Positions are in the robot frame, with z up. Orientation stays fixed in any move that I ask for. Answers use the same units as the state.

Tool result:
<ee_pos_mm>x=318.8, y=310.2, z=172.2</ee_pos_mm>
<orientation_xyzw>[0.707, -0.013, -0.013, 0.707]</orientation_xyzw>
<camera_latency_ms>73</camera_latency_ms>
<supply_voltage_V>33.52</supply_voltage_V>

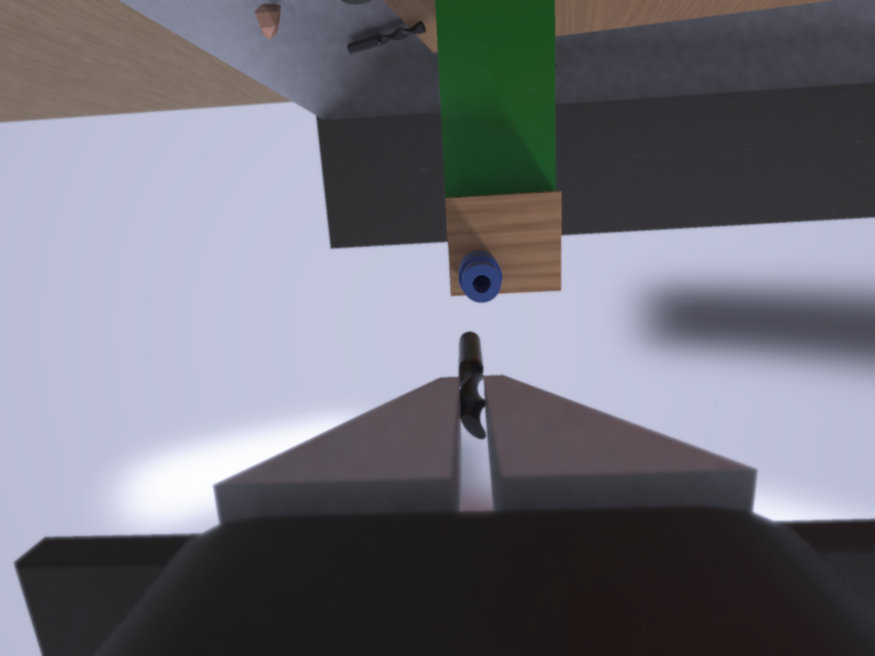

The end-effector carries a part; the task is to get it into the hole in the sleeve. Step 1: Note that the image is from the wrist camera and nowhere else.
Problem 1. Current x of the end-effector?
318.8
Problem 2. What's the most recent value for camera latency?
73 ms
